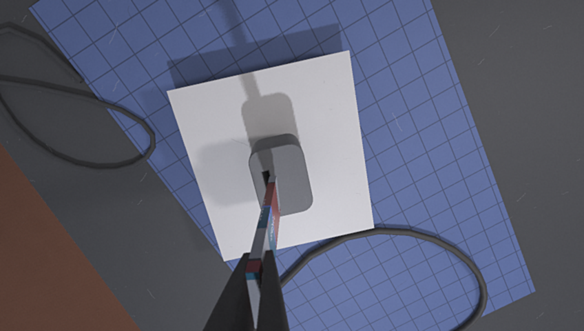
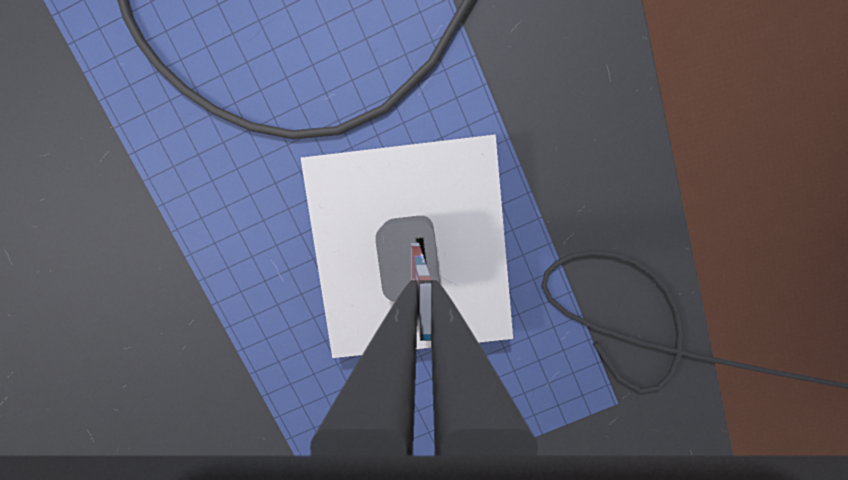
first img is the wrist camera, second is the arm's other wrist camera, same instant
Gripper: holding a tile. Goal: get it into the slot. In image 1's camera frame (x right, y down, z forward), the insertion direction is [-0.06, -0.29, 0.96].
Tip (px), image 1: [275, 193]
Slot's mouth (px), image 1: [269, 188]
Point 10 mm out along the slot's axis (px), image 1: [269, 193]
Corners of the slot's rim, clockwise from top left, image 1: [261, 172], [268, 170], [276, 203], [270, 204]
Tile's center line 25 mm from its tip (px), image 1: [272, 212]
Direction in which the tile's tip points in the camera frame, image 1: [0.01, -0.30, 0.95]
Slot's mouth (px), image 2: [422, 257]
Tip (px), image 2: [414, 262]
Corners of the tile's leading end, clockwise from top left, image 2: [411, 243], [418, 242], [418, 282], [411, 282]
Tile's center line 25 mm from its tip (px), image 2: [417, 272]
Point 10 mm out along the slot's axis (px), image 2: [421, 260]
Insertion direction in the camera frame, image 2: [0.01, -0.15, 0.99]
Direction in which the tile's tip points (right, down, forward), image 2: [-0.07, -0.15, 0.99]
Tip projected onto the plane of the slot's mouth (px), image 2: [415, 258]
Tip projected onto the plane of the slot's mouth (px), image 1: [275, 186]

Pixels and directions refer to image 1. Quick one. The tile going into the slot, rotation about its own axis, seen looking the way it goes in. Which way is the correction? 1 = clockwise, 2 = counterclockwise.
2

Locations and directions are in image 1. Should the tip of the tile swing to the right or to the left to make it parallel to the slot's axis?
Left

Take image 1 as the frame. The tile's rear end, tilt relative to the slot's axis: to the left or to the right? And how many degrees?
Left, 4°

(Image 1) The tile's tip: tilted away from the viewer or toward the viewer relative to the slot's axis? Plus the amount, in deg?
Toward, 1°

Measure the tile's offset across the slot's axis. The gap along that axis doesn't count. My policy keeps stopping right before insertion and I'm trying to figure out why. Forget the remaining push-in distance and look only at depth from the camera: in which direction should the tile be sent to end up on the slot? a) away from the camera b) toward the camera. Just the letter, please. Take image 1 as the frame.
a

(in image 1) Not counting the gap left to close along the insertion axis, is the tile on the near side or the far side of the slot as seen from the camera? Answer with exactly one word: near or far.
near

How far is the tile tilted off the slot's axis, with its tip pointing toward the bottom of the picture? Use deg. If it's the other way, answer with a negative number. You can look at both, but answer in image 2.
0
